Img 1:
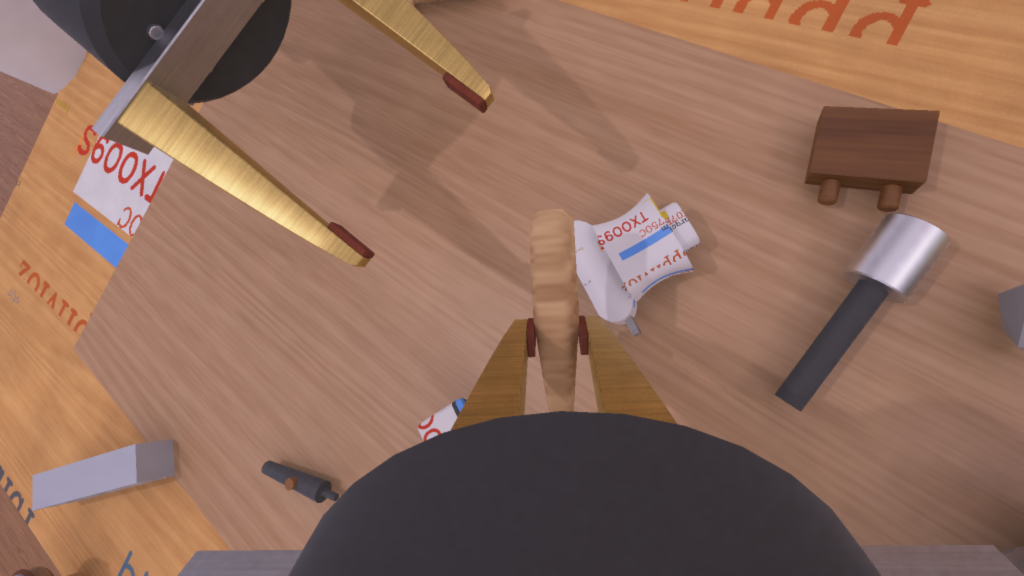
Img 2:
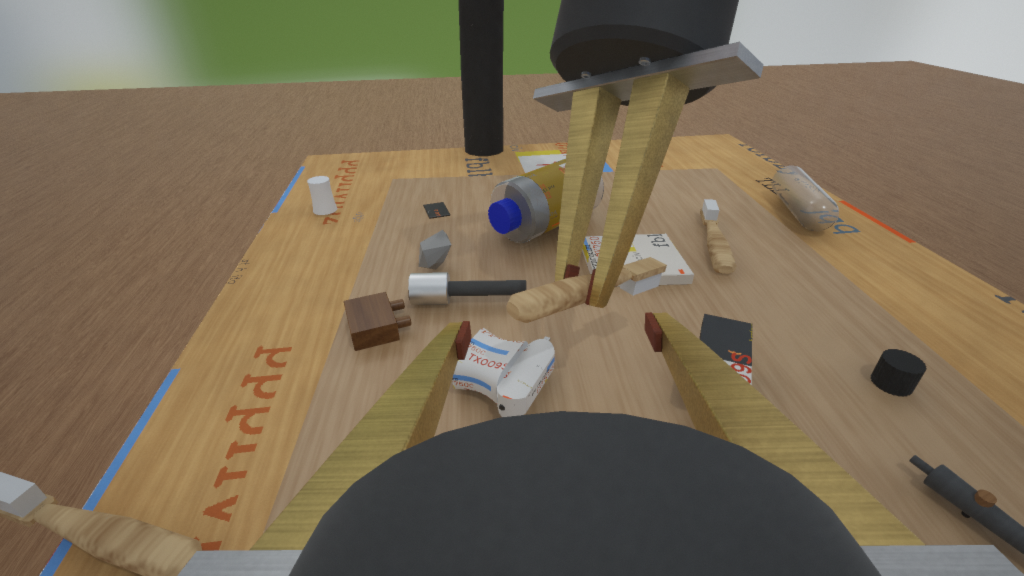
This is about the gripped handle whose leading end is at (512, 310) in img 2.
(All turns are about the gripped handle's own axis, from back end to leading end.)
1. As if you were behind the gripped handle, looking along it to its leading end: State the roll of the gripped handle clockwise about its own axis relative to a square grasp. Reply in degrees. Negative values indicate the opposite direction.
-17

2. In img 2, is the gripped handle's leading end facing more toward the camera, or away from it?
toward

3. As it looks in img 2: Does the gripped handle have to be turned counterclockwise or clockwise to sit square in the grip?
counterclockwise
